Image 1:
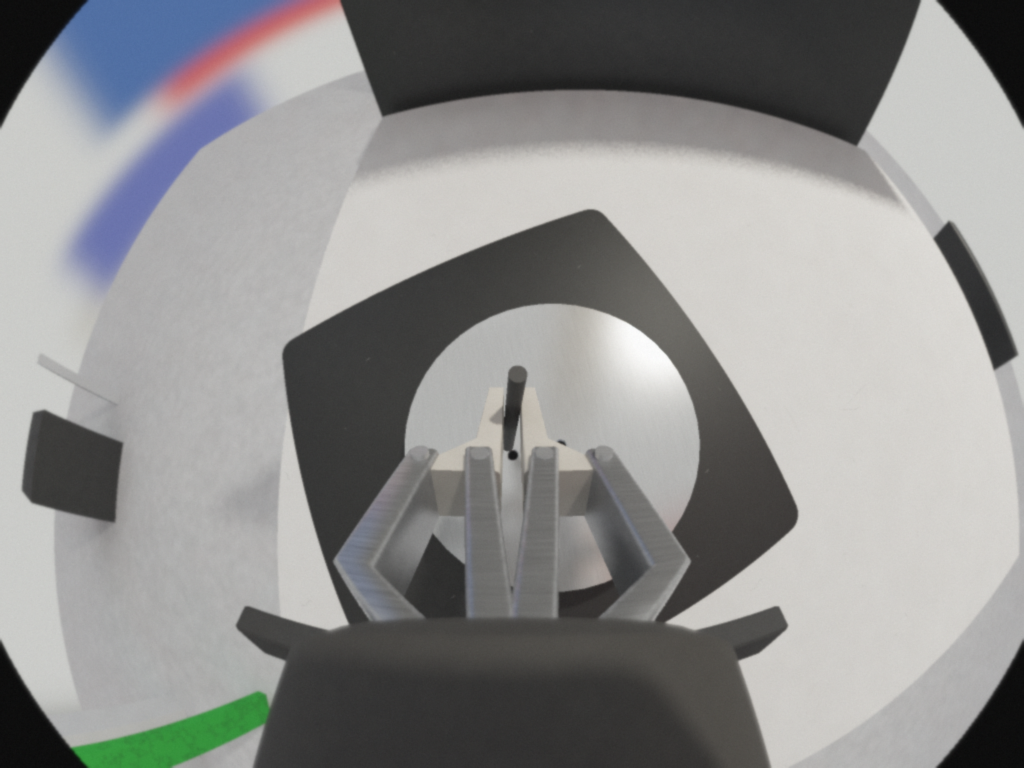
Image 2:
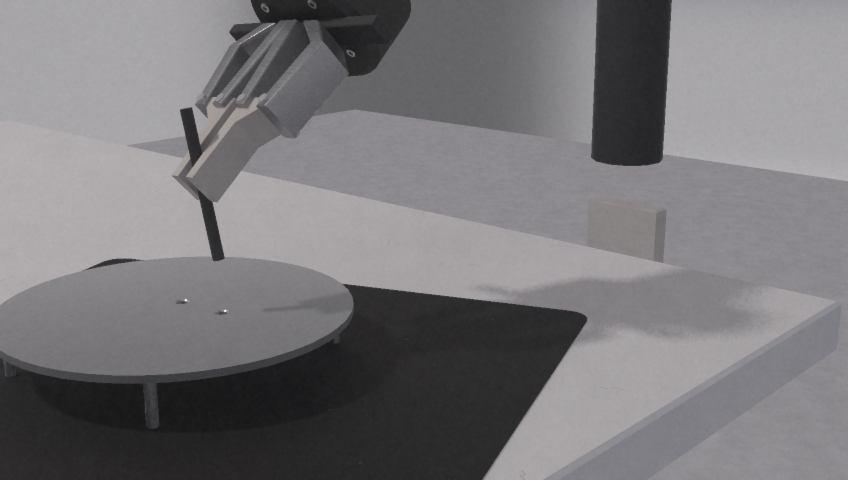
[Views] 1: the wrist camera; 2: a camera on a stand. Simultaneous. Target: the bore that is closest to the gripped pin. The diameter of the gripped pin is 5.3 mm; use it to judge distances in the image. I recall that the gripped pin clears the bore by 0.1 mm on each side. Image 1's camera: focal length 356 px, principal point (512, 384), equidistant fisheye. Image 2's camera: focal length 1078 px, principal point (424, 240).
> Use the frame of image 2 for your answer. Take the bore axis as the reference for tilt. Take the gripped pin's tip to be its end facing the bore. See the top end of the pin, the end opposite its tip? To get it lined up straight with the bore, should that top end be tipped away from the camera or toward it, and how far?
Toward the camera, 4 degrees.
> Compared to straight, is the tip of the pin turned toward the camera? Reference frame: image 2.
Yes
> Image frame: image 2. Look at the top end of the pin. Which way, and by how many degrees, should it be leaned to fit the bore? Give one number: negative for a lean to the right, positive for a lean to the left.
-9°
